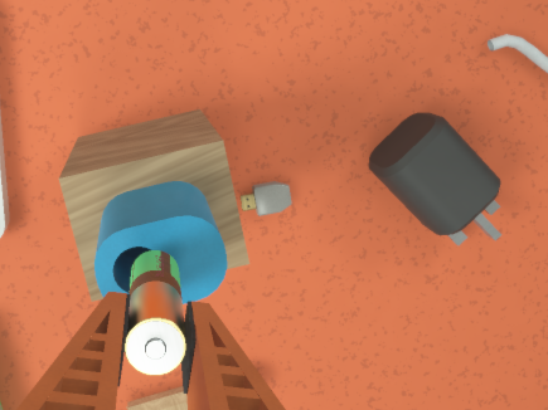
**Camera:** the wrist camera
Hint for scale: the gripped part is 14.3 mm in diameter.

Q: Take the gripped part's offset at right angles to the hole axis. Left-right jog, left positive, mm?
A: 5.0 mm
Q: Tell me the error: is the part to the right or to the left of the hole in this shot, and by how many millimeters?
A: To the right, 5.0 millimeters
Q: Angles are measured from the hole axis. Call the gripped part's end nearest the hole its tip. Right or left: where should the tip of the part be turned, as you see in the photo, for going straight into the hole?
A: left
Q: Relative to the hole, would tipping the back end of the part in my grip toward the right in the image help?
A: Yes
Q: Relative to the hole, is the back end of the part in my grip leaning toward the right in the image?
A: No
